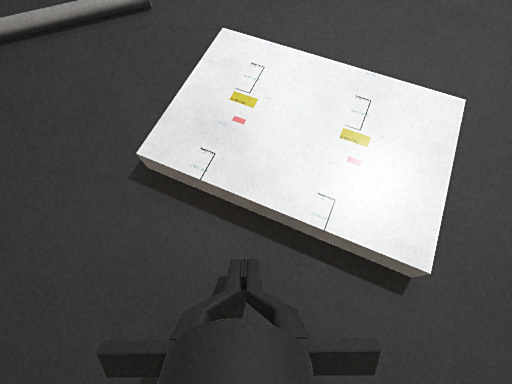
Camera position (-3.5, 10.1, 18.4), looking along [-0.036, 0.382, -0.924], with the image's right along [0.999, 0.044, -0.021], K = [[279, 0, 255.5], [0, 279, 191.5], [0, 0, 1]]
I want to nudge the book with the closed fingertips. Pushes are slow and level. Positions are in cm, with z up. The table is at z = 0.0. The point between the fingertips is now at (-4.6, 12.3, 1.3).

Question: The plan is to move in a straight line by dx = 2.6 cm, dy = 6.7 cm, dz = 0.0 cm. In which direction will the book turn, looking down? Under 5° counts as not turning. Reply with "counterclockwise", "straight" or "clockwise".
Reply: straight

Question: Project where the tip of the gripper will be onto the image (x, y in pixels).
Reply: (289, 168)

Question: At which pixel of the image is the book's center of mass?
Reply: (303, 134)

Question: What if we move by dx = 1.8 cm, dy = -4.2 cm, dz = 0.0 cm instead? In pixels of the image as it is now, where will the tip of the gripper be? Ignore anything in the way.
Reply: (272, 346)

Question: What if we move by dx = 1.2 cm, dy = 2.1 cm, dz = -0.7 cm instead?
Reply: (265, 234)

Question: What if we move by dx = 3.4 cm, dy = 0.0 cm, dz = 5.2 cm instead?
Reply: (317, 251)

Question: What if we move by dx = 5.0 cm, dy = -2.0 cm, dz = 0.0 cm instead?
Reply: (330, 305)

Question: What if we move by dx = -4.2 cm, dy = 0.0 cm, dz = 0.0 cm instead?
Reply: (175, 262)
